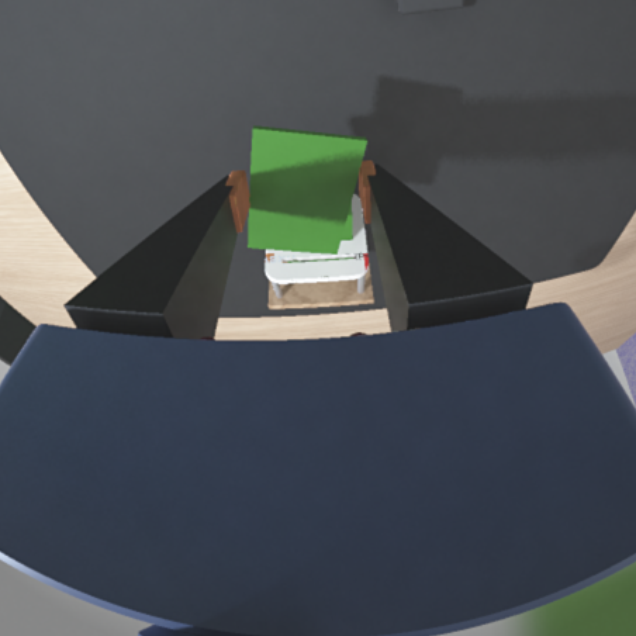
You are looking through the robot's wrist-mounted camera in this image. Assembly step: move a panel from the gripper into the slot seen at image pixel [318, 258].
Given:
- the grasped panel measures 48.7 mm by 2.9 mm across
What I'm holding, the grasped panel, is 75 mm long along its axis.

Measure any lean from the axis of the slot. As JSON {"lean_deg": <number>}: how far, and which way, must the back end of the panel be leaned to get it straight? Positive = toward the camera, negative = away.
{"lean_deg": 3}
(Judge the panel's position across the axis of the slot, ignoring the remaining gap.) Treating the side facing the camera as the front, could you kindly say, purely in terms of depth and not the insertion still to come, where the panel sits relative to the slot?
In front of it
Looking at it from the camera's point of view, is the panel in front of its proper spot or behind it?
front
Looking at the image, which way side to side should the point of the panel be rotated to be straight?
Right
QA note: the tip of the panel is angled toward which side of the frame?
Left
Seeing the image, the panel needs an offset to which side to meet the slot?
The right
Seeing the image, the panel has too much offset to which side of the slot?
The left
